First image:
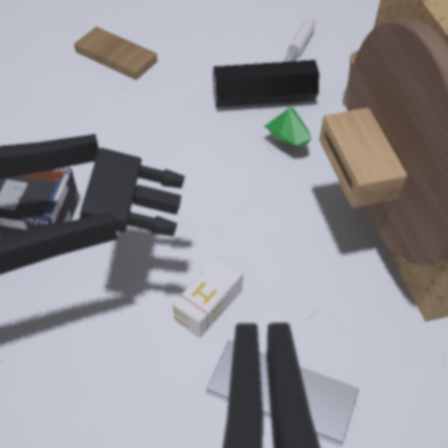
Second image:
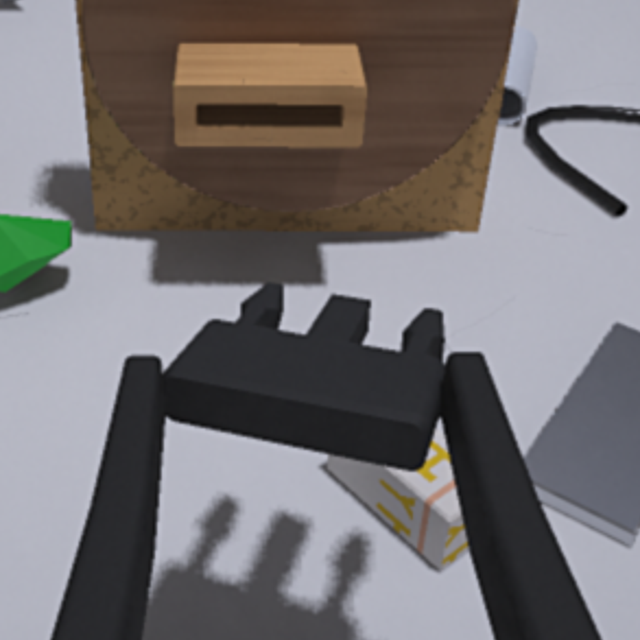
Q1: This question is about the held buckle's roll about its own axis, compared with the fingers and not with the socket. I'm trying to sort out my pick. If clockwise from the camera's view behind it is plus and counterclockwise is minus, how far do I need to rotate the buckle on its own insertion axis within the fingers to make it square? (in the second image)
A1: -3°

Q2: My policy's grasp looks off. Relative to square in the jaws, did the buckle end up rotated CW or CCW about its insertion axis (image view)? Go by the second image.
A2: CW

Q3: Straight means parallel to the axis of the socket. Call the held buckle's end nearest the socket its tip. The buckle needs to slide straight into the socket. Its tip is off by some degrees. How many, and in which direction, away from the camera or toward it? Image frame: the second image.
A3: 18 degrees, away from the camera.

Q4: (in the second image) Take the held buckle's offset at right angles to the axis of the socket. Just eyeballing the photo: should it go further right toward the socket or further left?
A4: It should go further left.

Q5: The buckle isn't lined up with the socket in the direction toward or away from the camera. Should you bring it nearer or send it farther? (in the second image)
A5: Farther

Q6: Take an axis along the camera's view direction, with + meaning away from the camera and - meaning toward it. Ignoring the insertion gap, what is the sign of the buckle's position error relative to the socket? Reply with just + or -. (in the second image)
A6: -

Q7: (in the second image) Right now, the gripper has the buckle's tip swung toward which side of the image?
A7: Right

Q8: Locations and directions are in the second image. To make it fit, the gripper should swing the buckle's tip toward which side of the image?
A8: Left
